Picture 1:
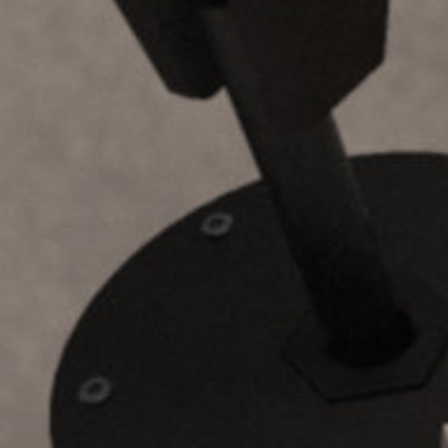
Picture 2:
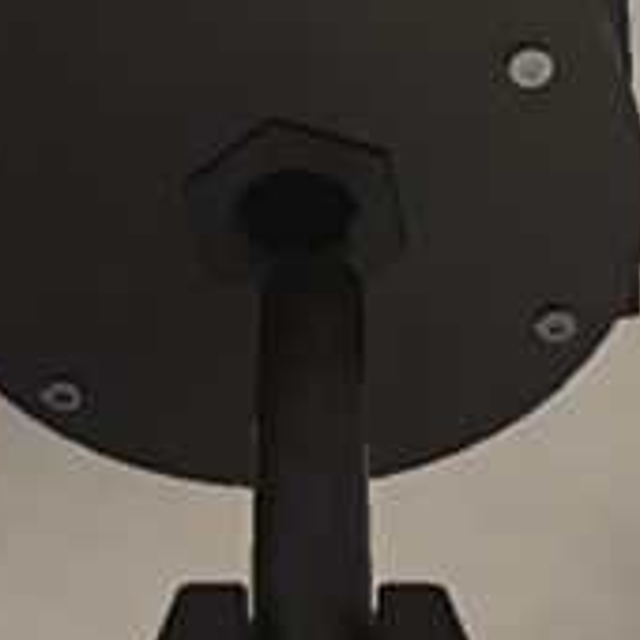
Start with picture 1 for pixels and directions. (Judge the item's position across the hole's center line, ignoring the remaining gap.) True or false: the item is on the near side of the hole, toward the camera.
True
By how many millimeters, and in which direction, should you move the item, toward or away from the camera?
3.4 mm away from the camera
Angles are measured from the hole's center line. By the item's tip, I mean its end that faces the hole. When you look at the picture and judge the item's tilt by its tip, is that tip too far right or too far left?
The tip is too far right.
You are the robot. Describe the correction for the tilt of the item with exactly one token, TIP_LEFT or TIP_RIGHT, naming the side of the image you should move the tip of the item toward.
TIP_LEFT
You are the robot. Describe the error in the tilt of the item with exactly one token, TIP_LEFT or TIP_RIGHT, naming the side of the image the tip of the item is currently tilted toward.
TIP_RIGHT
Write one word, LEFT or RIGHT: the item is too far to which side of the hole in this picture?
LEFT
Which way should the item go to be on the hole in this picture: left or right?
right
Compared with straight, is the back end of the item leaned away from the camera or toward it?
Toward the camera
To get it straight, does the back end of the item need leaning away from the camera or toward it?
Away from the camera
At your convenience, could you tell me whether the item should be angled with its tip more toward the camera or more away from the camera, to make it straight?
Toward
